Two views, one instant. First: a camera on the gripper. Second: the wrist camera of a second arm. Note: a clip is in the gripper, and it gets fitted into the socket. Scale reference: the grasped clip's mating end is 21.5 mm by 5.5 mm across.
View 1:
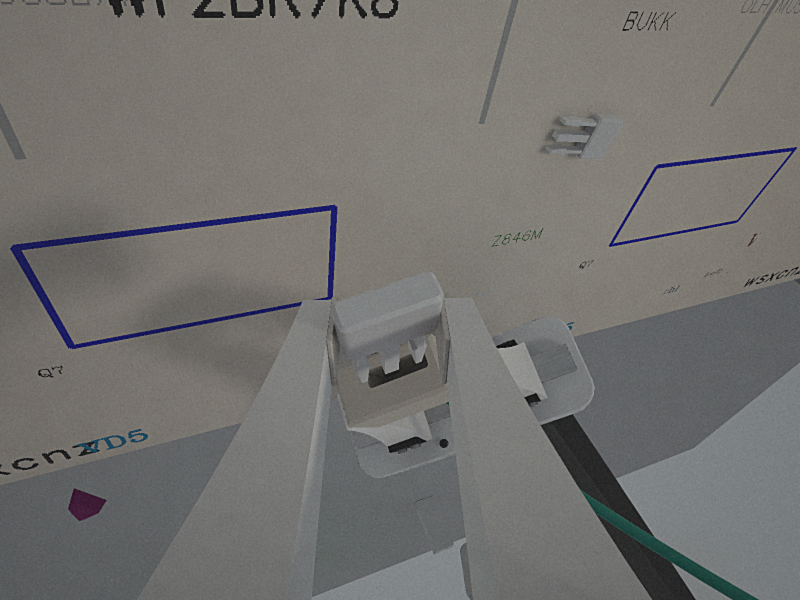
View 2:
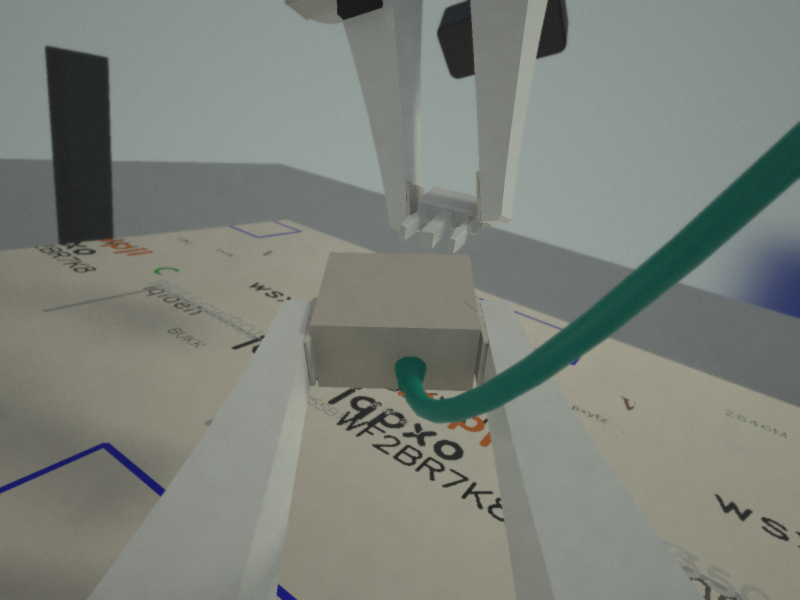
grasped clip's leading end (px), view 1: (388, 364)
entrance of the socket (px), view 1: (396, 369)
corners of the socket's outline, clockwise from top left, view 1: (364, 371), (422, 349), (428, 366), (369, 389)
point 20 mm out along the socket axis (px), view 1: (377, 361)
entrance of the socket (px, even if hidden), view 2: (412, 288)
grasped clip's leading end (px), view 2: (426, 240)
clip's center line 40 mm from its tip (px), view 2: (460, 203)
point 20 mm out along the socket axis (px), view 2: (413, 252)
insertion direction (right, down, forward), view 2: [-0.04, 0.61, -0.79]
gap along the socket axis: 23 mm
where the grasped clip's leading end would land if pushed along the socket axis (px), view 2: (426, 280)
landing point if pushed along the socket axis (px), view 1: (409, 372)

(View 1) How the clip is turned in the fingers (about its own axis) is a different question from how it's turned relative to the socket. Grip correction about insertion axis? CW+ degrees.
+20°

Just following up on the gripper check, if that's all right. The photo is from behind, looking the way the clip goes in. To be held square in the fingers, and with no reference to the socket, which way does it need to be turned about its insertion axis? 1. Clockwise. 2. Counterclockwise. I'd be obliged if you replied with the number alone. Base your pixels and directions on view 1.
1

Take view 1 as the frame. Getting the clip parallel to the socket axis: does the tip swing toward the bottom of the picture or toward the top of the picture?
up

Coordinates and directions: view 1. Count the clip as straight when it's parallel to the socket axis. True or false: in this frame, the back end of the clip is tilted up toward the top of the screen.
True

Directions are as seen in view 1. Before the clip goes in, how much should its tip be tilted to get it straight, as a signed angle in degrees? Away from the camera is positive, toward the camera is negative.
-11°

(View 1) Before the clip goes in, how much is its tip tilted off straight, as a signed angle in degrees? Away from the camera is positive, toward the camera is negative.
+11°

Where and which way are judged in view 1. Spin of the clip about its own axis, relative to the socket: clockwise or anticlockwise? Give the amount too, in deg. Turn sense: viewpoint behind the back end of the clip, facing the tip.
anticlockwise, 5°

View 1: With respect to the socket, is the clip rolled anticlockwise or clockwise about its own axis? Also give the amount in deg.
anticlockwise, 5°

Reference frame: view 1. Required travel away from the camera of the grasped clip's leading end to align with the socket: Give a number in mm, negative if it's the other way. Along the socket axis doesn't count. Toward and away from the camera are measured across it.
5
